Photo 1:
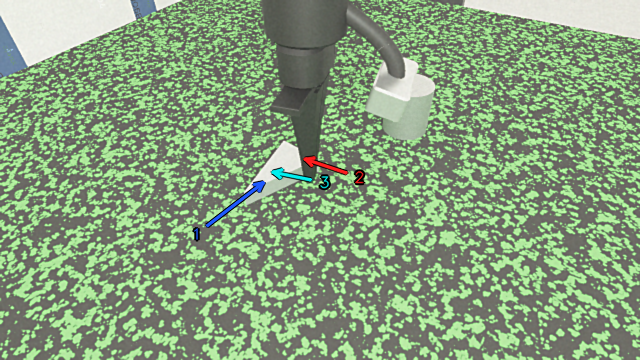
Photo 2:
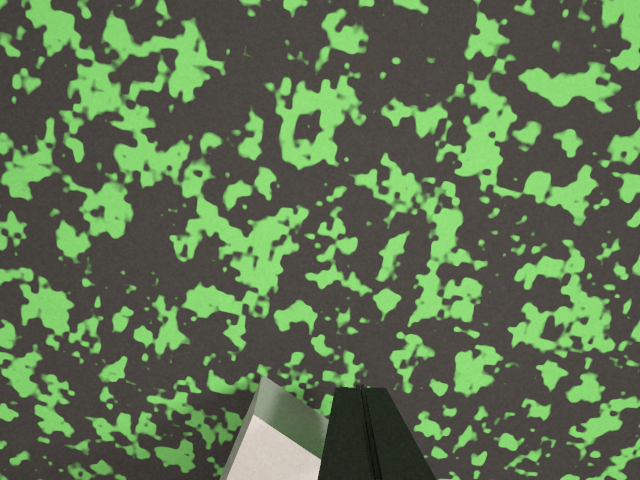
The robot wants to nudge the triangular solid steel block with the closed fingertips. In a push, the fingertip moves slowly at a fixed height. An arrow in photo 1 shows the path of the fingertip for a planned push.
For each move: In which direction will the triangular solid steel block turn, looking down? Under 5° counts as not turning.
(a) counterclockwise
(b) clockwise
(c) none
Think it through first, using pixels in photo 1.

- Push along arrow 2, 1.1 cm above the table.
Center of mass: (283, 169)
Path: (346, 172) to (305, 159)
Looking along the push, its line passes 2.2 cm right of the center of mass.
Pushing on the right turns it counterclockwise.
Answer: a
